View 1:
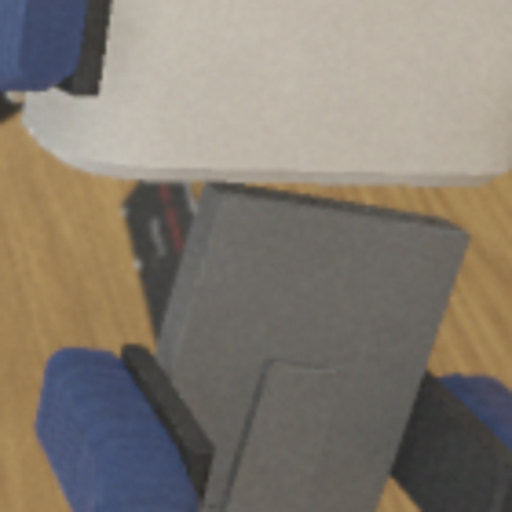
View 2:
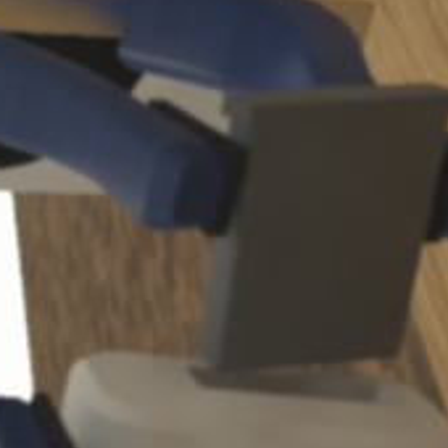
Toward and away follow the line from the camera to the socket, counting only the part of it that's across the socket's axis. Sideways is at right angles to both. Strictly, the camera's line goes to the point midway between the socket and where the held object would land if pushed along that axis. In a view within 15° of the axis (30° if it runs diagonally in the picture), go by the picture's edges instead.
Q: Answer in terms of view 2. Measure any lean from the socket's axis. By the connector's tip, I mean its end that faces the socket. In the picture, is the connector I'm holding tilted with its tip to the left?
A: No
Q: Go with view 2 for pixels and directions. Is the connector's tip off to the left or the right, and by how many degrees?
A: The right, 5°
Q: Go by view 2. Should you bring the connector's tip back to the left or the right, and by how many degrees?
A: The left, 5°
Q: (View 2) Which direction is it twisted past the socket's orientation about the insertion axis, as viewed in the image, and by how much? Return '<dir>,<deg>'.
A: counterclockwise,9
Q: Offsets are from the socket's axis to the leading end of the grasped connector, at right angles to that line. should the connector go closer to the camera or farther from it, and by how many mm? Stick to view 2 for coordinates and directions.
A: closer to the camera, 2.6 mm
